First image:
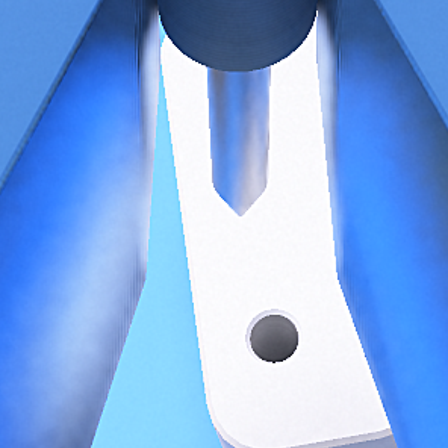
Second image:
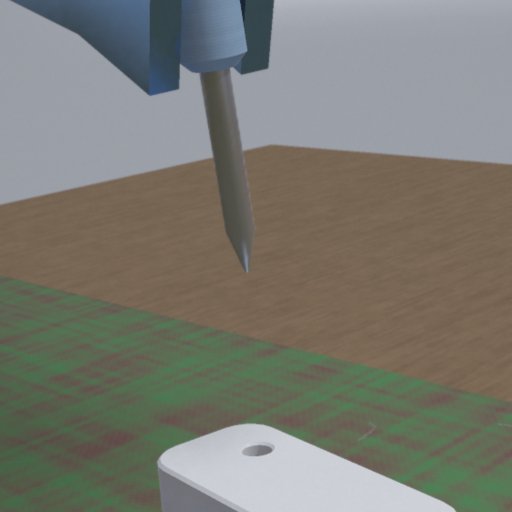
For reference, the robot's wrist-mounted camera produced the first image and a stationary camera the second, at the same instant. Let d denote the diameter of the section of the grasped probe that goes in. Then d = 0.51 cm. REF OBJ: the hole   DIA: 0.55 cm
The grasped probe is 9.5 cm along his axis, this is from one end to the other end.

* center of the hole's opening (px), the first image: (274, 337)
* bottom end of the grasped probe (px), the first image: (240, 212)
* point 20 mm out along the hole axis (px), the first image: (258, 271)
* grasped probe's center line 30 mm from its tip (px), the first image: (238, 51)
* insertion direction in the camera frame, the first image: [0.11, 0.57, 0.81]
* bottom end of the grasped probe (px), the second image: (247, 271)
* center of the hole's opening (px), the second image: (256, 448)
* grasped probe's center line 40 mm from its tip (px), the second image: (209, 37)
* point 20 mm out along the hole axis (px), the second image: (248, 343)
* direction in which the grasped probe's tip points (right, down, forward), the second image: [0.14, 0.93, 0.33]
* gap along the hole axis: 0.0332 m
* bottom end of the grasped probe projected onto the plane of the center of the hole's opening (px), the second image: (260, 449)
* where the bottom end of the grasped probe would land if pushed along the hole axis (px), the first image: (269, 331)
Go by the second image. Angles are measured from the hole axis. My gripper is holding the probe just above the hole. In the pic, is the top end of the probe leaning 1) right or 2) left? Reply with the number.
2
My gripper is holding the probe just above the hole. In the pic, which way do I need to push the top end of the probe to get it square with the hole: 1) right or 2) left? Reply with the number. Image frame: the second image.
1
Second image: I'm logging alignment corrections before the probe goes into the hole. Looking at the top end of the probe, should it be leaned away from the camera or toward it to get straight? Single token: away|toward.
away
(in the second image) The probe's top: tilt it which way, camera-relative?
Away from the camera.
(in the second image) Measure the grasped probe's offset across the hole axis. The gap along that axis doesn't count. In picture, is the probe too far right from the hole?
Yes
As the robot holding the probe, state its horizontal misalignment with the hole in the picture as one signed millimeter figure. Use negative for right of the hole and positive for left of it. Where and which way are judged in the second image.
-0.7 mm
